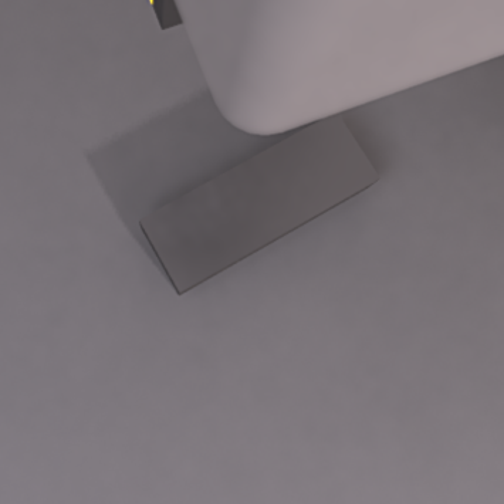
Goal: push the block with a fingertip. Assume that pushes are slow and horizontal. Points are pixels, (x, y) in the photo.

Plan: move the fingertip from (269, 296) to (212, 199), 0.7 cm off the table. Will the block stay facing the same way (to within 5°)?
No.

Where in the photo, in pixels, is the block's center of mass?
(257, 203)

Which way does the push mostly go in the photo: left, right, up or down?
up
